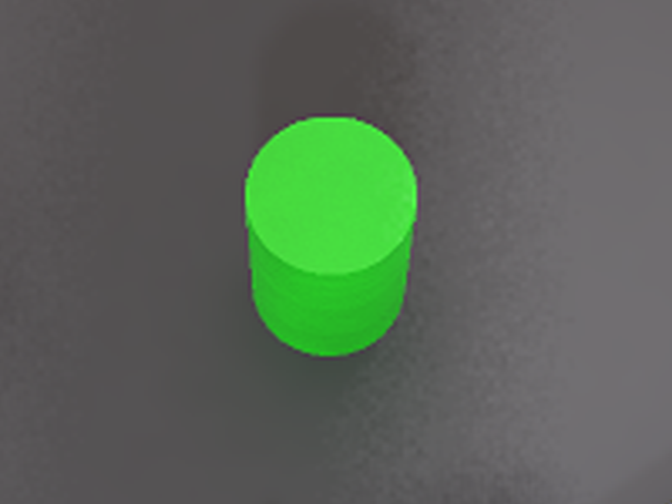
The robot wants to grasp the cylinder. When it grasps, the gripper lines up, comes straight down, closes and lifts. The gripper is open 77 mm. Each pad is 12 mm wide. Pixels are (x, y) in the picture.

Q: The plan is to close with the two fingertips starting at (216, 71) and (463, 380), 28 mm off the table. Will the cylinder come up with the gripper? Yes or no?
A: Yes
